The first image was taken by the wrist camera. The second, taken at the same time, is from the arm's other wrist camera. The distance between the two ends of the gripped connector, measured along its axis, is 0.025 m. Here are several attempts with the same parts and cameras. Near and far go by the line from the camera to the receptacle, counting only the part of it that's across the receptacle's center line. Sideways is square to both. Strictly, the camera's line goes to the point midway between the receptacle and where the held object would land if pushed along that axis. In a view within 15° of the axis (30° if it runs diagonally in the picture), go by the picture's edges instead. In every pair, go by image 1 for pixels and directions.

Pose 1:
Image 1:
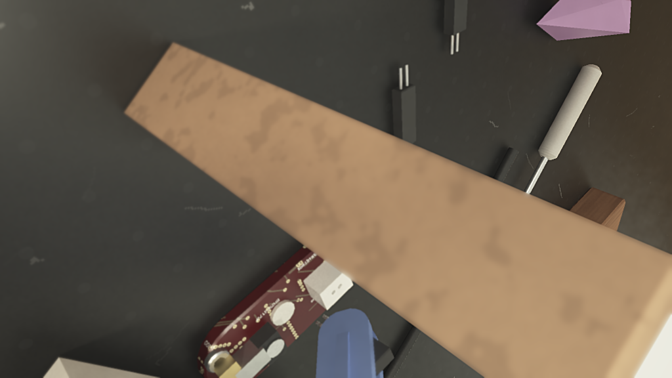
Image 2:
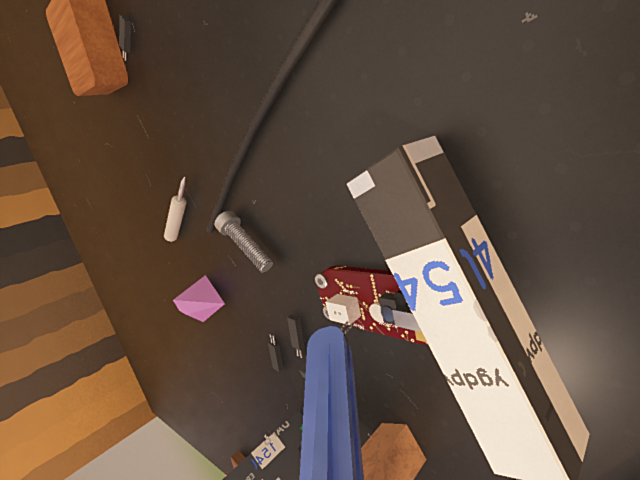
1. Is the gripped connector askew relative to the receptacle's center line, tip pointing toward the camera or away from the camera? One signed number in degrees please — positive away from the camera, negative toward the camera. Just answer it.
+14
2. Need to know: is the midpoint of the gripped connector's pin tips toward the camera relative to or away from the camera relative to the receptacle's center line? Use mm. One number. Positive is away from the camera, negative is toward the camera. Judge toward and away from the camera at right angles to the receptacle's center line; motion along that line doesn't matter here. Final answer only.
-3
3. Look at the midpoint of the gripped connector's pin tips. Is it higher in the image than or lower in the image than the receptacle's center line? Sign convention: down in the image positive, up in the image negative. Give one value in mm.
+9
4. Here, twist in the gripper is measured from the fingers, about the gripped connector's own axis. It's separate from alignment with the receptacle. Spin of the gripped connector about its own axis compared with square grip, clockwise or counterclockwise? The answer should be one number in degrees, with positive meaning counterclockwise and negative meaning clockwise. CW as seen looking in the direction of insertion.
0
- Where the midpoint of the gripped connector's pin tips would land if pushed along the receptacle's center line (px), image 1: [312, 312]
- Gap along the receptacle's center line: 3 mm

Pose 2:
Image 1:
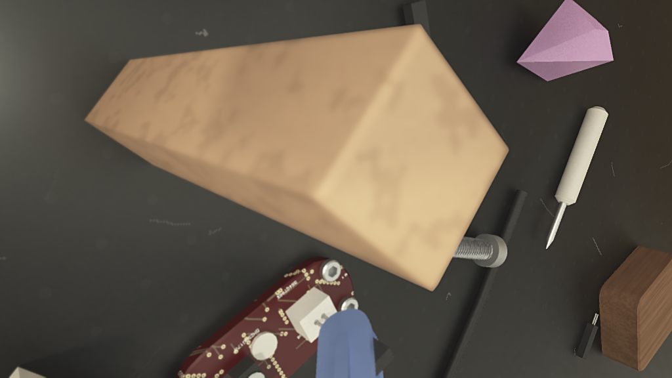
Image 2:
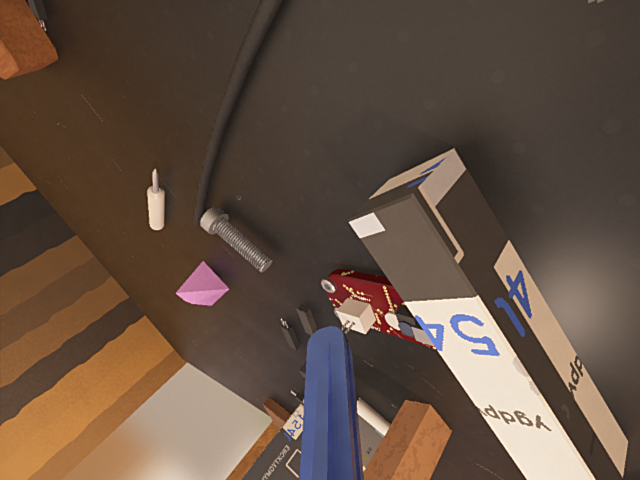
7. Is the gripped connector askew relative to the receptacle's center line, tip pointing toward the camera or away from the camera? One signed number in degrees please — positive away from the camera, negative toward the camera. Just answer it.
0
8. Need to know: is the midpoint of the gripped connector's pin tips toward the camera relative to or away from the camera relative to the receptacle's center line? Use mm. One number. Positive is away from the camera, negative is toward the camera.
0
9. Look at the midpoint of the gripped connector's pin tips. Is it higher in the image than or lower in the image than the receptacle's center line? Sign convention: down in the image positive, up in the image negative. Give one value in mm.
0
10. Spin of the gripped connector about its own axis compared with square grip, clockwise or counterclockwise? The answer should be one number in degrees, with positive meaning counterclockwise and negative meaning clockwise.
0
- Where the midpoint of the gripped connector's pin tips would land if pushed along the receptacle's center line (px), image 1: [320, 319]
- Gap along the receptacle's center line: 0 mm

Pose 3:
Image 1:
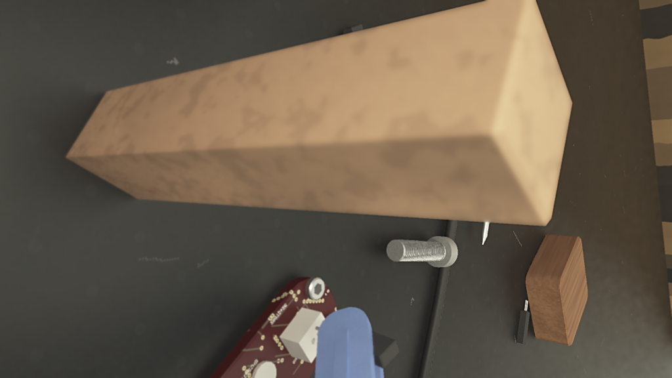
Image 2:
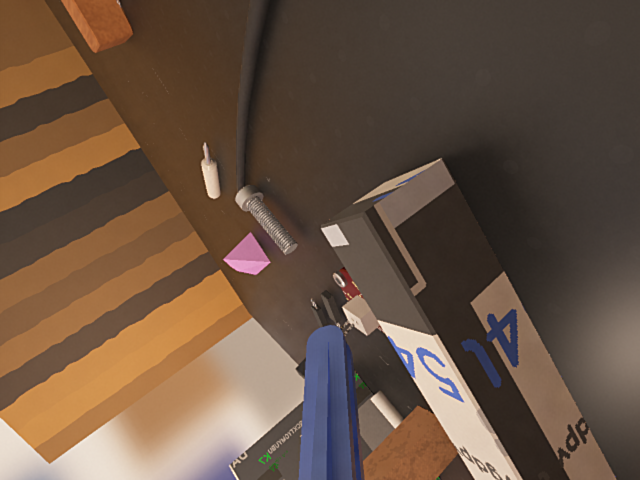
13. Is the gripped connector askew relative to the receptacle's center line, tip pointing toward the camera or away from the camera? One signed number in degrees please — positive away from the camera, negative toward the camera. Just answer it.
+7
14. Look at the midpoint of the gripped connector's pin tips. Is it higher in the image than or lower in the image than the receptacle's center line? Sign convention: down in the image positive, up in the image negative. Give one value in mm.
-3
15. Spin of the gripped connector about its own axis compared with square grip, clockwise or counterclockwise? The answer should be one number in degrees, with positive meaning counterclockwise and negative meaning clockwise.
-8
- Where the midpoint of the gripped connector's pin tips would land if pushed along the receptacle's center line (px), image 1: [318, 324]
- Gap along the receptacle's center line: 0 mm

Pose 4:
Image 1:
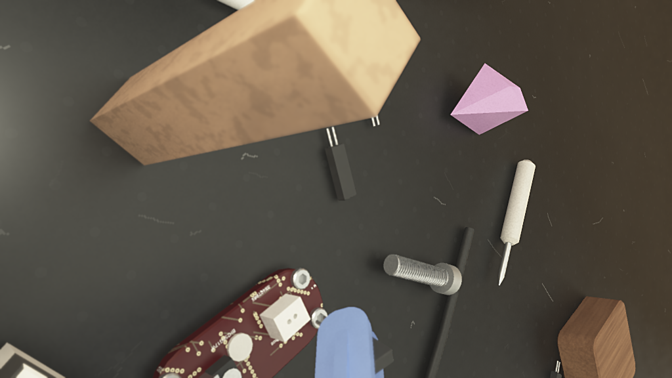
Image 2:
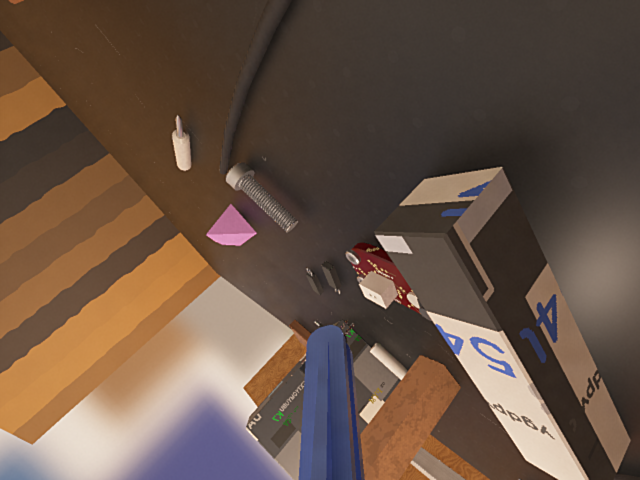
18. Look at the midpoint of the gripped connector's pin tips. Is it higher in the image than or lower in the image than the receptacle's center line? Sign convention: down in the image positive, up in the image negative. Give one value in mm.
-2
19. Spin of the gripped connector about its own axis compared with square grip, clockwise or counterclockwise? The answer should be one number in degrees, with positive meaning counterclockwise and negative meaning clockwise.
-15
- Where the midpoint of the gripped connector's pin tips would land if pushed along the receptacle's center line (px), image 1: [292, 312]
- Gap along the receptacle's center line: 13 mm

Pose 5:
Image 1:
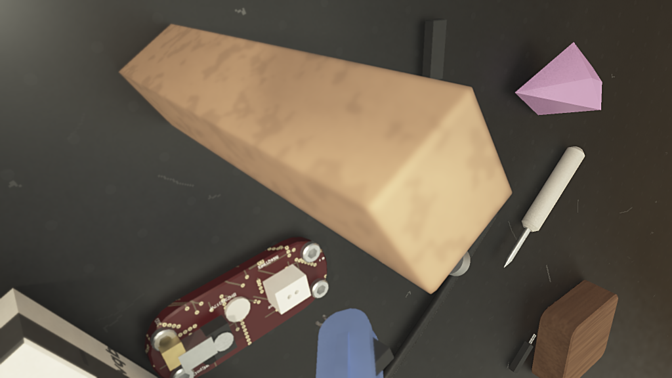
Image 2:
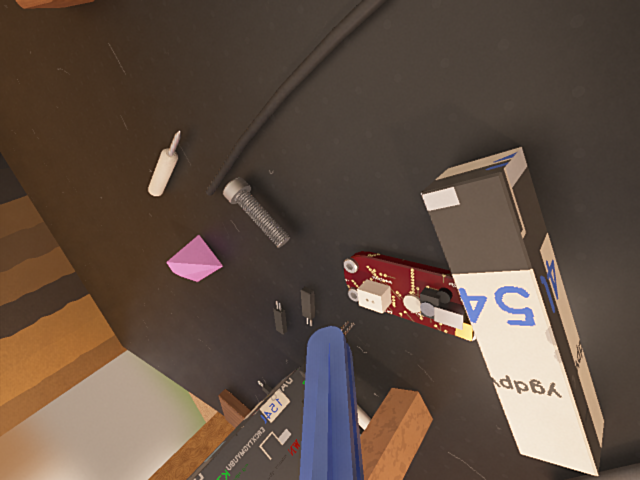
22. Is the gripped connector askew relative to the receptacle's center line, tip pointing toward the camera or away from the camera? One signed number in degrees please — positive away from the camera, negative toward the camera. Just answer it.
+7
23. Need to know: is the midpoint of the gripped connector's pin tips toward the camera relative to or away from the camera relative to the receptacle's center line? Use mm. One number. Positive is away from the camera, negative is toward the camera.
0
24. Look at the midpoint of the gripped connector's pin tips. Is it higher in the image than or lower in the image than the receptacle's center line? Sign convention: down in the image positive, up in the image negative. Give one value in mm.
0
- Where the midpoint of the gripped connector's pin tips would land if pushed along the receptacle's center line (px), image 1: [293, 294]
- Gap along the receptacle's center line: 14 mm
